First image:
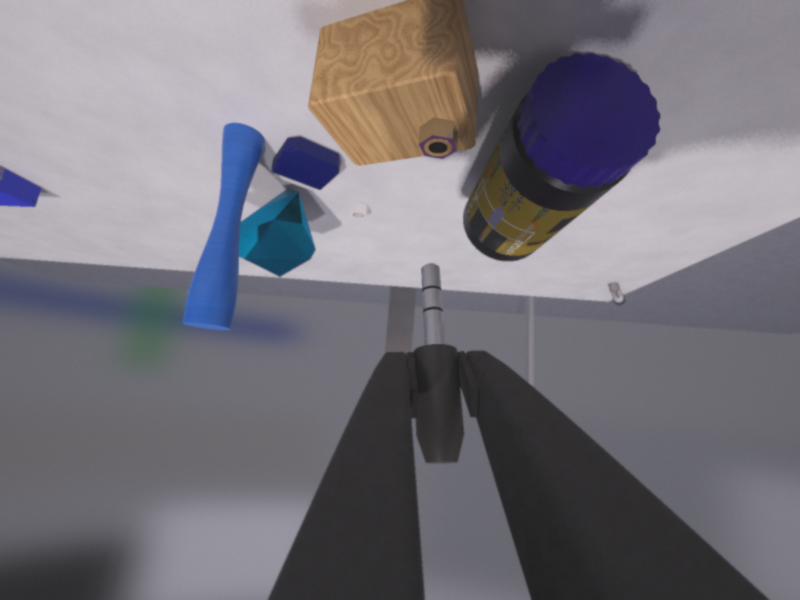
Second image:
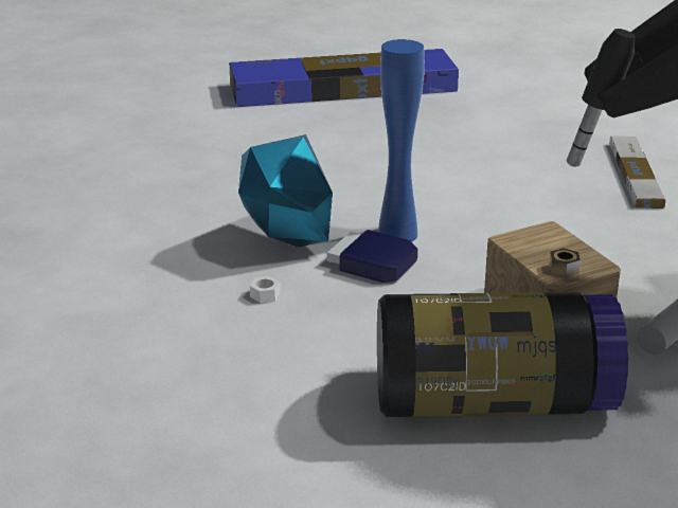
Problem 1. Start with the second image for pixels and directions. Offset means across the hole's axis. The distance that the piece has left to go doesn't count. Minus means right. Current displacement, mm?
1 mm
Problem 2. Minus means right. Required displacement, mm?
-1 mm
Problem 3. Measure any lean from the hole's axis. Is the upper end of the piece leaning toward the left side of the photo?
No
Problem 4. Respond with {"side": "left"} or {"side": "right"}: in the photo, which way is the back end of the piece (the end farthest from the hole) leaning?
{"side": "right"}
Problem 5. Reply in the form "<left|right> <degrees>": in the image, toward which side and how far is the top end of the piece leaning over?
right 14
